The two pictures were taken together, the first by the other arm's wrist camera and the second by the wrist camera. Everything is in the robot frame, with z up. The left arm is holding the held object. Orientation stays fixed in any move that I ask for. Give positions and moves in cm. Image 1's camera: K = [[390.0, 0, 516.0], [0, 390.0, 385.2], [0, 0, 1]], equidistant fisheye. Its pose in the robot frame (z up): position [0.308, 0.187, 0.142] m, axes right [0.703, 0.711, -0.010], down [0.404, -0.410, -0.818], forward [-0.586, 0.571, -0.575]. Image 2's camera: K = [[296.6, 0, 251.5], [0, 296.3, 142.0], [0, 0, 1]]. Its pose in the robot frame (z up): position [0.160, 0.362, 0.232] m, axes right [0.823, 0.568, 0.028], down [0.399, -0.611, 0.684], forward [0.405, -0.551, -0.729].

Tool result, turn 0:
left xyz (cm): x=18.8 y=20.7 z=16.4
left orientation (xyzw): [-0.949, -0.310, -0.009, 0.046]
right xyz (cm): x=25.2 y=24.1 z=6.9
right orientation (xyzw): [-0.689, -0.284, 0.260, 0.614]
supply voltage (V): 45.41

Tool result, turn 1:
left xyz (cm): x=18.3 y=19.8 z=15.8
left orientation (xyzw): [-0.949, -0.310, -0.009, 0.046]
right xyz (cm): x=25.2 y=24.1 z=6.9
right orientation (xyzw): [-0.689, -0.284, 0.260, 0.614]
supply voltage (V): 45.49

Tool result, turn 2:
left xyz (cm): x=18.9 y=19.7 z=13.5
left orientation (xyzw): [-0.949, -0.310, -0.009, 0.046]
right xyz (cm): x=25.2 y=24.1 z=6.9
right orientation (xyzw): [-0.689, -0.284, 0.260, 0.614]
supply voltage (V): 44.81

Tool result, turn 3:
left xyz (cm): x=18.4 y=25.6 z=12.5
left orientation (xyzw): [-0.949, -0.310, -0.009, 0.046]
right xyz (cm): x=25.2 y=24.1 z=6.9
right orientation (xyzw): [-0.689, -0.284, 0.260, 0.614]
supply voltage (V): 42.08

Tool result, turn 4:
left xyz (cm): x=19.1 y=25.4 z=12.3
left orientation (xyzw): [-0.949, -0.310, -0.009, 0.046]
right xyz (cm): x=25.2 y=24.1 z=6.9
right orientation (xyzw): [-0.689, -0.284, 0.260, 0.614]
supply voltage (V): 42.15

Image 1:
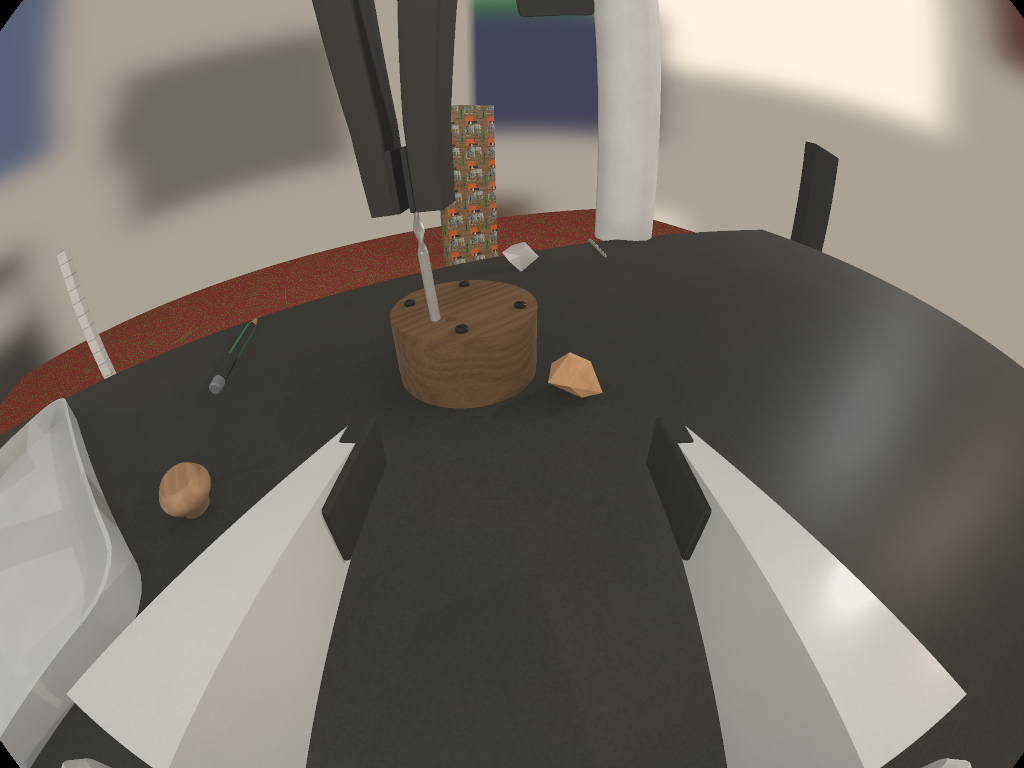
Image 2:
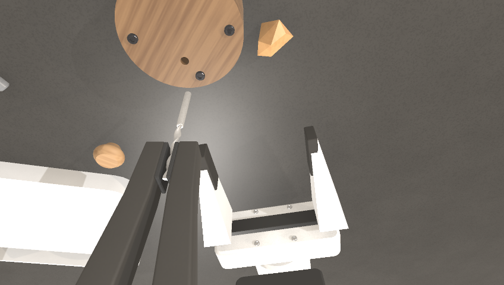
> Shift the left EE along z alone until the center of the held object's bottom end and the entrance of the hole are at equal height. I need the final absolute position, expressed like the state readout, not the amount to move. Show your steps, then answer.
Now at x=19.1 y=25.4 z=12.3
Move by x=0.0 y=0.0 z=-0.8
x: 19.1 + 0.0 = 19.1
y: 25.4 + 0.0 = 25.4
z: 12.3 - 0.8 = 11.5
Answer: x=19.1 y=25.4 z=11.5

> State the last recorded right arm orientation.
[-0.689, -0.284, 0.260, 0.614]

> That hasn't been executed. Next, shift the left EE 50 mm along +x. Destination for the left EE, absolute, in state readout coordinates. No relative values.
x=24.1 y=25.4 z=12.3

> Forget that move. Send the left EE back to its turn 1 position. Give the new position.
x=18.3 y=19.8 z=15.8
